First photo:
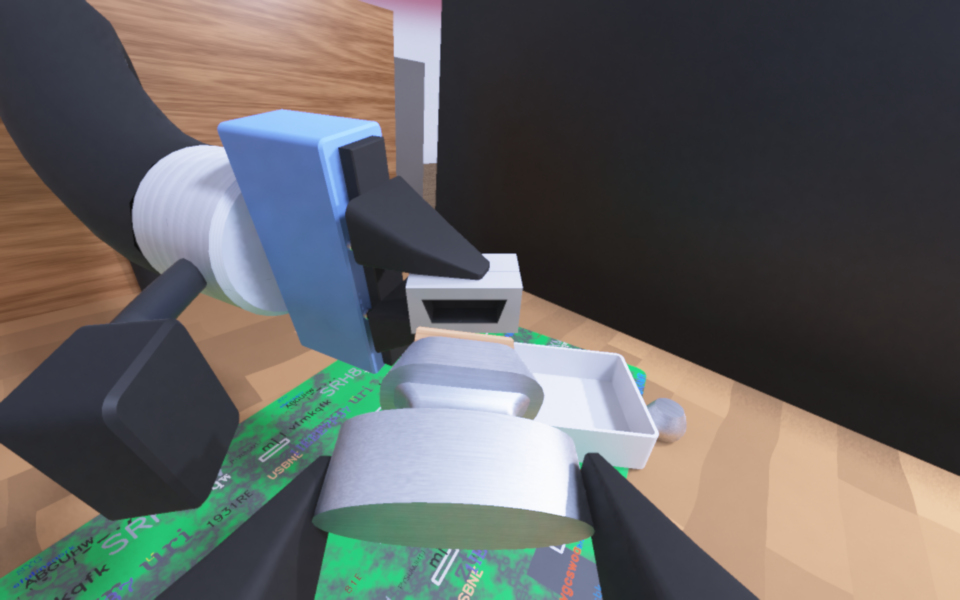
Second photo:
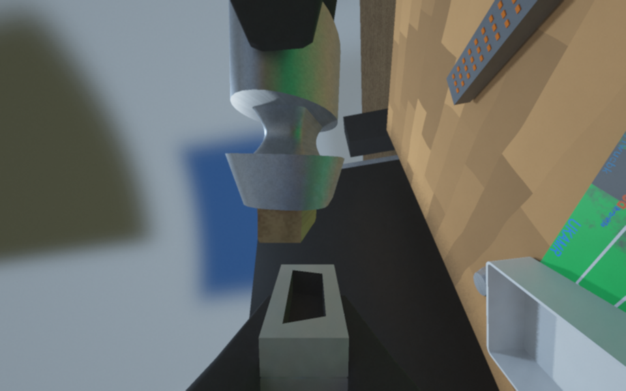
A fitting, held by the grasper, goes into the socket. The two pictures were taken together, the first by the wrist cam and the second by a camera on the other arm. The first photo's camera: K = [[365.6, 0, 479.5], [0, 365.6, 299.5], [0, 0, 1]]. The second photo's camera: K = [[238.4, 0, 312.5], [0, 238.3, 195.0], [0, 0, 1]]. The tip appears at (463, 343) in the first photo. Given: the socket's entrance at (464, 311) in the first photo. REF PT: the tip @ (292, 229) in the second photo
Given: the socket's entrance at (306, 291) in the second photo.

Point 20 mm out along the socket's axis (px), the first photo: (463, 351)
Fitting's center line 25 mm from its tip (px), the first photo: (461, 412)
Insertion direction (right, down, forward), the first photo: [-0.02, -0.61, 0.79]
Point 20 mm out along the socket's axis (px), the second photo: (305, 231)
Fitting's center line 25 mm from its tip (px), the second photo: (294, 146)
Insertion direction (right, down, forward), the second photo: [0.00, 0.99, 0.14]
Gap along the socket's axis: 20.6 mm
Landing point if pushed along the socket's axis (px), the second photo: (293, 291)
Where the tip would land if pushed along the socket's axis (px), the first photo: (464, 303)

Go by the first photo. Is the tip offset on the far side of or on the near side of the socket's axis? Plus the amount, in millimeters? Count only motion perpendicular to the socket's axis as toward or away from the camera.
4.0 mm to the near side

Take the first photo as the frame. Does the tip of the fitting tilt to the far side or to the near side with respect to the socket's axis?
Near side

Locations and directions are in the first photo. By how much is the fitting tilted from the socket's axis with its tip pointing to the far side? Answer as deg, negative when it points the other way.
-2

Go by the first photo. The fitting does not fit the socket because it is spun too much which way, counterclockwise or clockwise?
clockwise

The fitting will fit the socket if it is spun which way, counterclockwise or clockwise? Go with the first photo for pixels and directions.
counterclockwise
